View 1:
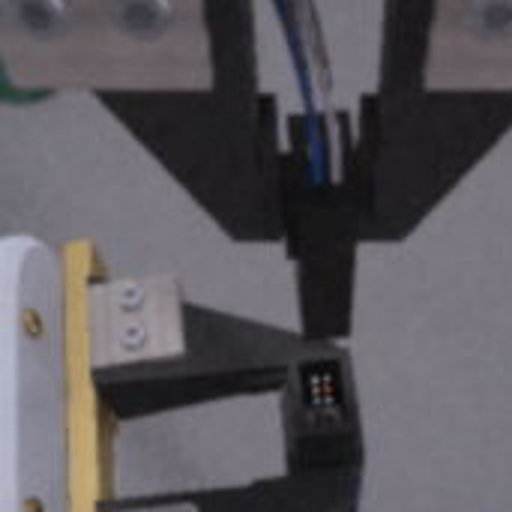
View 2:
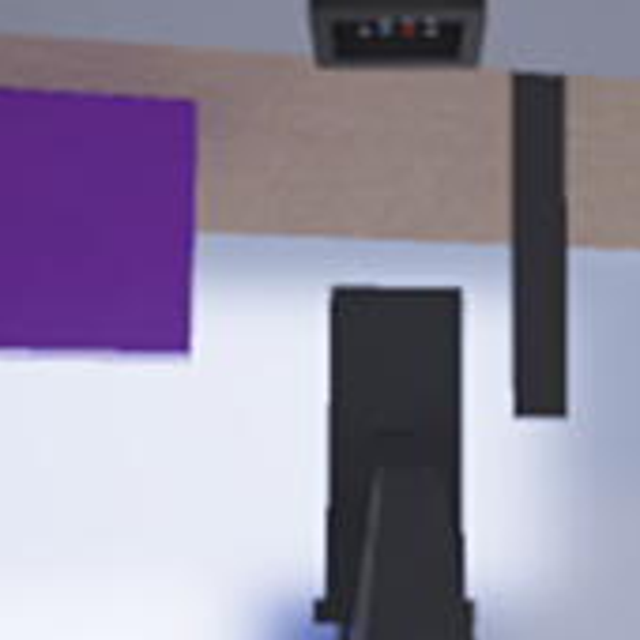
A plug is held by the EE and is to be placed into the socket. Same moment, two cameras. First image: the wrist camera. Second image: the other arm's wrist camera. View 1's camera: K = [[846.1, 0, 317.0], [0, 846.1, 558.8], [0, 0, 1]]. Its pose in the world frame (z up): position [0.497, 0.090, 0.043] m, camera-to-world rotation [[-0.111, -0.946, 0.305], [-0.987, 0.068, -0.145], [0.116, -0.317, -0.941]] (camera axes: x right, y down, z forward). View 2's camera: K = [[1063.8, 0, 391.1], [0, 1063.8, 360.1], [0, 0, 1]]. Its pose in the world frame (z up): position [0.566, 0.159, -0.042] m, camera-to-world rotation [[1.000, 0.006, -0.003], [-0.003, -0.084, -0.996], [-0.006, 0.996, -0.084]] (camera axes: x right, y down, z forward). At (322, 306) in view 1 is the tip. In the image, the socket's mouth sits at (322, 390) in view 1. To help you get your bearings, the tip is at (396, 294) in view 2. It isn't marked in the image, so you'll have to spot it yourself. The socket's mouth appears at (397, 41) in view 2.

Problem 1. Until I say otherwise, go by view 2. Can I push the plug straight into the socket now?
Yes. It's lined up and straight, so slide it straight in.
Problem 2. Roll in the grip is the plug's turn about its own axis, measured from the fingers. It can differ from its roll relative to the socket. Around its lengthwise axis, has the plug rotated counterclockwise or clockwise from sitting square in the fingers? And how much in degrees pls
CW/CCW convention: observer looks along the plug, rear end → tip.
6 deg counterclockwise
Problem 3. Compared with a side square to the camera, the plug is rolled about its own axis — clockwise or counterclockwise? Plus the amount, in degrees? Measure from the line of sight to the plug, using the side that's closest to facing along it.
0 deg
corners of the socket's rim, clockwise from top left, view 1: (297, 361), (339, 357), (348, 420), (304, 424)
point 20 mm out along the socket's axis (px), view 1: (323, 320)
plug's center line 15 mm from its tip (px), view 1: (323, 233)
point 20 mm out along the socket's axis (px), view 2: (396, 257)
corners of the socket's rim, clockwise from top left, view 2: (330, 20), (465, 21), (460, 60), (334, 59)
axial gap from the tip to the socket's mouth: 23 mm
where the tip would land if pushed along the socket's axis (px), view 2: (397, 40)
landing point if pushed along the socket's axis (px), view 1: (321, 390)
